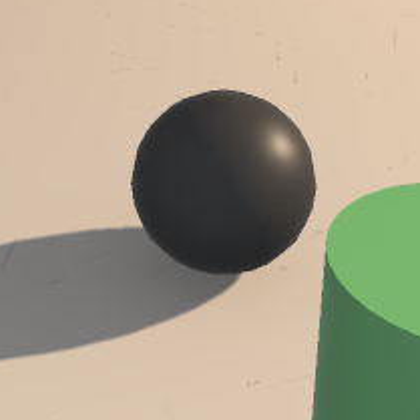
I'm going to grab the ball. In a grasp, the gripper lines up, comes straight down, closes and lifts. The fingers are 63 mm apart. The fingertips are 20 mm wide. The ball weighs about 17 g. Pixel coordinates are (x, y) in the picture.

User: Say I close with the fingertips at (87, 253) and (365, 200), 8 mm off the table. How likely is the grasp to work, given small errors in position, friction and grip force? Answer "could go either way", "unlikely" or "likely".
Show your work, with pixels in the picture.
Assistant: Way in: clear.
The fingers overlap it by 30 mm from their tips.
Width at the pads: 37 mm
Once gripped, the pads press on it head-on.
Weight: about 17 g
Center of mass: (222, 181), 1 mm horizontally from the middle of where it's gripped
The pads can hold that.
Answer: likely
